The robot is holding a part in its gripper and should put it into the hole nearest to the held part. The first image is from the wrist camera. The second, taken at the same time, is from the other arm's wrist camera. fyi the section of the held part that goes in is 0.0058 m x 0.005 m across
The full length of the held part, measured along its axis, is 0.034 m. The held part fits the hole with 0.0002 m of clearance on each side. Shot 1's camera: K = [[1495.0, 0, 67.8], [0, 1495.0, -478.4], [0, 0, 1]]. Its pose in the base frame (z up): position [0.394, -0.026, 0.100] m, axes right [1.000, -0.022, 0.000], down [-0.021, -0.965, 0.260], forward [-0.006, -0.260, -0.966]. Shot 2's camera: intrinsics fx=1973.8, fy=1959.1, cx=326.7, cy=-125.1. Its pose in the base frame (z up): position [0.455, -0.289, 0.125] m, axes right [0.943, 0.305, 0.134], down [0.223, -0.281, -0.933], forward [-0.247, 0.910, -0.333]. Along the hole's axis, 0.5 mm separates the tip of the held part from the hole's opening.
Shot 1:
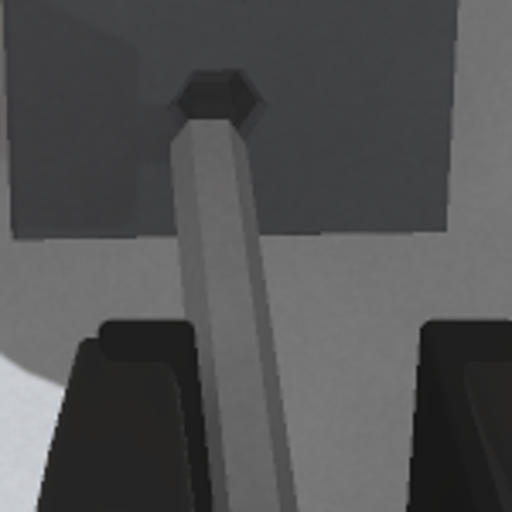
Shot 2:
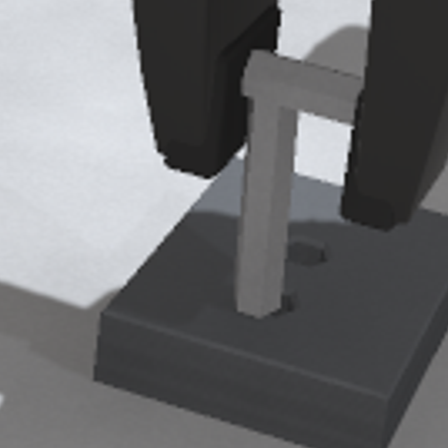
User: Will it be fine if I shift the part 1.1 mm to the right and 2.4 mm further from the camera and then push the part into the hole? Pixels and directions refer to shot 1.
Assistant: No. That move goes the wrong way. Tilt the part's back end 9.0° nearer to the camera, pivoting on its tip. Move the part 1.1 mm to the right and 2.4 mm nearer to the camera. Then slide it straight in.
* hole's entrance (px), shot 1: (217,107)
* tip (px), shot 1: (207,141)
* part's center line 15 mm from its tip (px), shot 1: (227,318)
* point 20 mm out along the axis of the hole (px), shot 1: (248,311)
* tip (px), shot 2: (256,303)
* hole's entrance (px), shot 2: (270,298)
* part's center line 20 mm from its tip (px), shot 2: (269,162)
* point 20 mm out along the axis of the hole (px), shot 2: (292,145)
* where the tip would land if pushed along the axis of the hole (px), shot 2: (256,307)
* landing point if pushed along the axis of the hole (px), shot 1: (206,136)
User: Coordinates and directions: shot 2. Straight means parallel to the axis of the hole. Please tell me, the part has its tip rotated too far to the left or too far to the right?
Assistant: Too far to the right.
